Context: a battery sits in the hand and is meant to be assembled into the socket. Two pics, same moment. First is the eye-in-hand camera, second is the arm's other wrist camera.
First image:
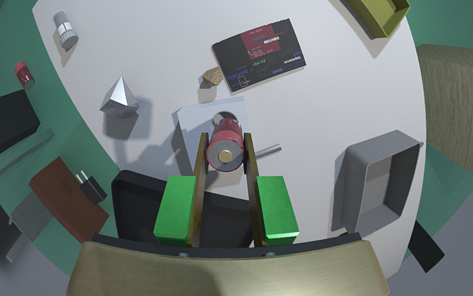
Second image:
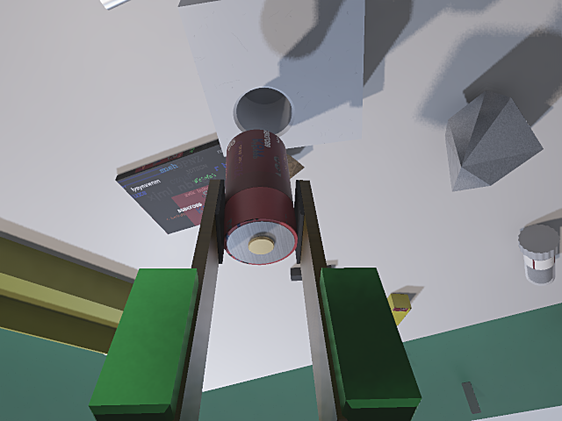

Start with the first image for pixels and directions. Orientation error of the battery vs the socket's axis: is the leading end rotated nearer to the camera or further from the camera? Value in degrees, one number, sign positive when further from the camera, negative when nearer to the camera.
0.0
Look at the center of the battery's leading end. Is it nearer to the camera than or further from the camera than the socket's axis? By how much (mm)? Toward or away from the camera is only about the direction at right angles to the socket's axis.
nearer, 1.9 mm
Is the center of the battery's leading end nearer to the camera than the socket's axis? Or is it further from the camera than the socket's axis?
nearer
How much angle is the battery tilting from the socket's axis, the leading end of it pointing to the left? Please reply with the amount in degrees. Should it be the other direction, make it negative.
-2.4
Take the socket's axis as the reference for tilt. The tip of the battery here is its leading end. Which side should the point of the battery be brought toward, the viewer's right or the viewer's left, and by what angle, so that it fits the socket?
The viewer's left, 2.4°
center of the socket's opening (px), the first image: [224, 124]
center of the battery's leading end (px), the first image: [227, 131]
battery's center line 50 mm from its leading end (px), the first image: [225, 155]
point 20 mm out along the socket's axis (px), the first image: [224, 130]
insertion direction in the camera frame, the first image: [-0.05, -0.41, 0.91]
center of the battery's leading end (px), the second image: [256, 153]
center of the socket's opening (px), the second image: [264, 114]
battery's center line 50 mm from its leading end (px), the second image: [261, 244]
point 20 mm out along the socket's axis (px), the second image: [264, 139]
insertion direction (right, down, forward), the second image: [-0.03, -0.73, 0.69]
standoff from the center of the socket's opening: 27.8 mm
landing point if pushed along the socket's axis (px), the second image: [257, 118]
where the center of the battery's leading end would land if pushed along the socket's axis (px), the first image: [227, 122]
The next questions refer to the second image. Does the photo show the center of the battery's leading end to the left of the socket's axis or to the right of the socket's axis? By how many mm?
left, 3.5 mm
